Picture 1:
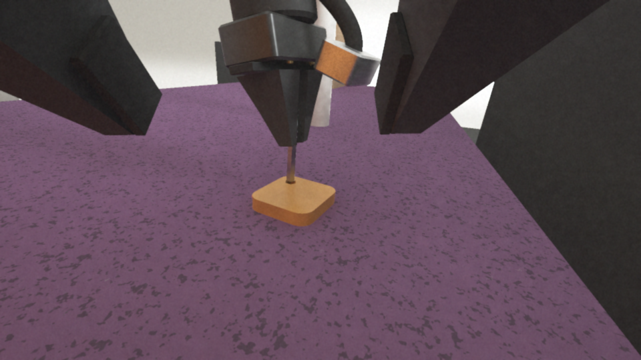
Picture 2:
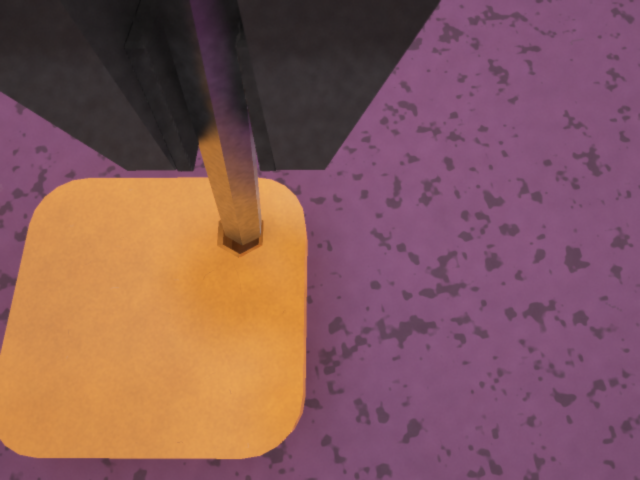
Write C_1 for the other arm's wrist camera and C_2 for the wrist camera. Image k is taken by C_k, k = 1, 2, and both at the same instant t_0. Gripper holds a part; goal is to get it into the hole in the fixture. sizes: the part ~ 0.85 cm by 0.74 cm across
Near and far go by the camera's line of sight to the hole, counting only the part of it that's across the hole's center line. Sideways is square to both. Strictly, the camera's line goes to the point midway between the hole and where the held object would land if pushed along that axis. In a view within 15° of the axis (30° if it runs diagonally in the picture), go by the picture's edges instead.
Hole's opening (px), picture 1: (290, 181)
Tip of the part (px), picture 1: (290, 180)
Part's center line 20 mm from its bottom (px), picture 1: (291, 160)
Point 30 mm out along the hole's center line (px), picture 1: (291, 151)
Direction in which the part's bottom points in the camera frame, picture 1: [-0.08, 0.95, 0.29]
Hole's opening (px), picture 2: (240, 232)
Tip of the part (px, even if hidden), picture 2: (243, 227)
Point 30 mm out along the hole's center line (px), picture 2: (205, 165)
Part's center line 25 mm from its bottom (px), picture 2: (232, 168)
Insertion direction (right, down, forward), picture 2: [0.02, 0.32, 0.95]
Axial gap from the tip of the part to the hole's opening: 0.5 mm
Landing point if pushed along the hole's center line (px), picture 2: (244, 228)
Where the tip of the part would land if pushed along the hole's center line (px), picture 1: (290, 181)

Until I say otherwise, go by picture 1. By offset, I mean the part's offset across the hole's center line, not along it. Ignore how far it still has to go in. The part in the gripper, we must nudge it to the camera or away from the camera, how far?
To the camera, 1.2 mm.

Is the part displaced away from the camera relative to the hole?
Yes

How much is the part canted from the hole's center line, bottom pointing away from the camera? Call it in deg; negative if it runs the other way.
-5.7

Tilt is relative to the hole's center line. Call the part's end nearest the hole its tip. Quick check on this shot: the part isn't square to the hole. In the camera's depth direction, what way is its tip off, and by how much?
Toward the camera, 5.7°

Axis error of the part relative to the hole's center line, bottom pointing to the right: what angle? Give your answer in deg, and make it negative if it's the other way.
-1.4

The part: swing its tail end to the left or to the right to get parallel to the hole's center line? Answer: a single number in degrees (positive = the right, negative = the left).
-1.4

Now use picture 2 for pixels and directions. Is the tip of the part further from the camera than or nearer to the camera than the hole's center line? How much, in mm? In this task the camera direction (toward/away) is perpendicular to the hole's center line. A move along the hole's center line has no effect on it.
0.5 mm further

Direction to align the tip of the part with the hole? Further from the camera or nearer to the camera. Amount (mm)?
0.5 mm nearer
